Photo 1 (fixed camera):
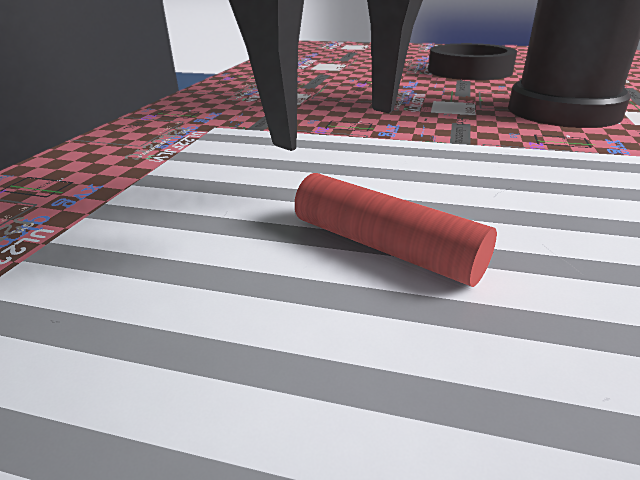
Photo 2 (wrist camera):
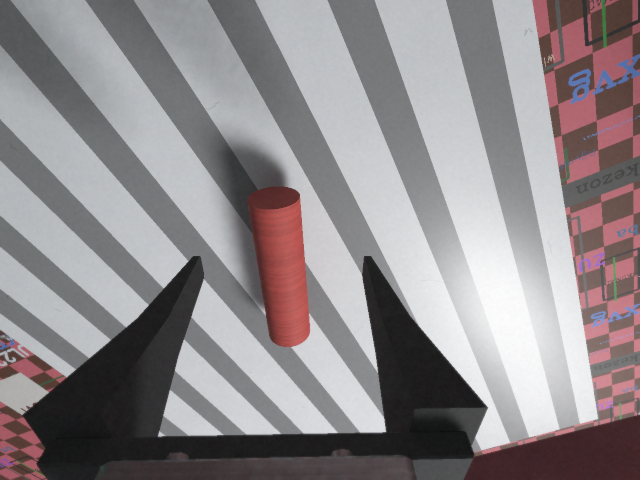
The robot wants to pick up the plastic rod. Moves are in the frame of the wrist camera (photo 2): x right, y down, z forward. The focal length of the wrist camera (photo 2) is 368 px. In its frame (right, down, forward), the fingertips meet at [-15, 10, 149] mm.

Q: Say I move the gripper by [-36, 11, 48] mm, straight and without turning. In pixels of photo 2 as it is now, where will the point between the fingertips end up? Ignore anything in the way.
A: [225, 280]

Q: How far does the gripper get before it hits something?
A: About 49 mm
